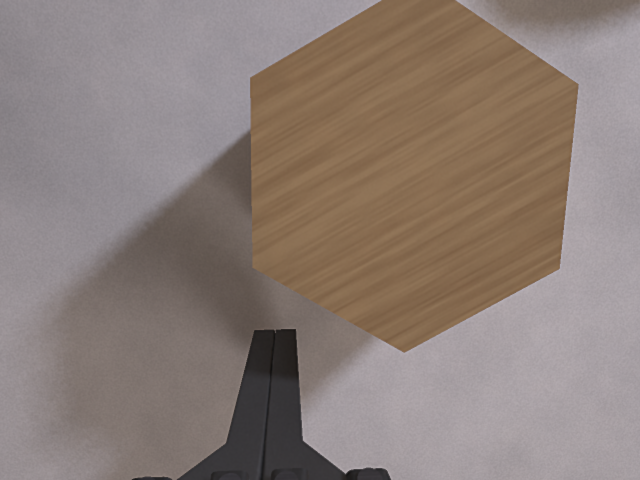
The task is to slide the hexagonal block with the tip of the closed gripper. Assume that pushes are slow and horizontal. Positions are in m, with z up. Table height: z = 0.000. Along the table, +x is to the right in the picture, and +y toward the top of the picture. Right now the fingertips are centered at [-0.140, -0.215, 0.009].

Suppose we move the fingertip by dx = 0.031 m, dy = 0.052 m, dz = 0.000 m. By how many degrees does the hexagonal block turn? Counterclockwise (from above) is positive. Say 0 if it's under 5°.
0

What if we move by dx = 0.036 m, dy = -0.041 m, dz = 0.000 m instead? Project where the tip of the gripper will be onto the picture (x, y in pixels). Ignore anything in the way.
[393, 478]
